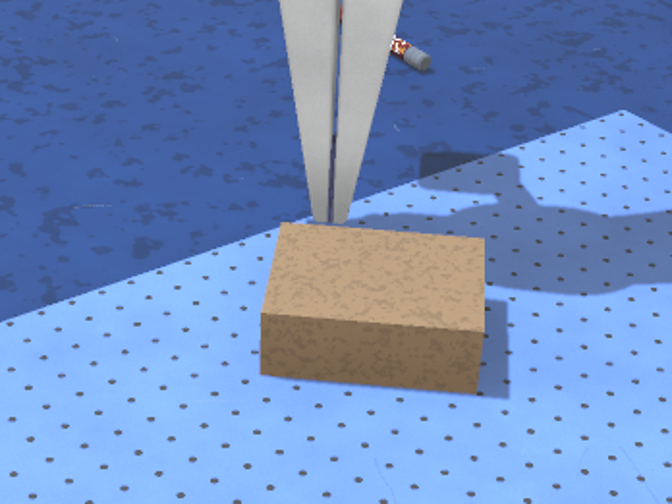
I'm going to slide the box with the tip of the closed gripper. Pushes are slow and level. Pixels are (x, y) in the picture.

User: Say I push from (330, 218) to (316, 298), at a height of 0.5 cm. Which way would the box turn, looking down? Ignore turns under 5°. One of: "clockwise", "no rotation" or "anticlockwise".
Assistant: anticlockwise

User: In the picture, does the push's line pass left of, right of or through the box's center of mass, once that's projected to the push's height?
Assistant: Left of it

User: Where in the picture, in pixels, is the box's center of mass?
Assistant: (375, 304)

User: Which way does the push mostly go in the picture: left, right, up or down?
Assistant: down
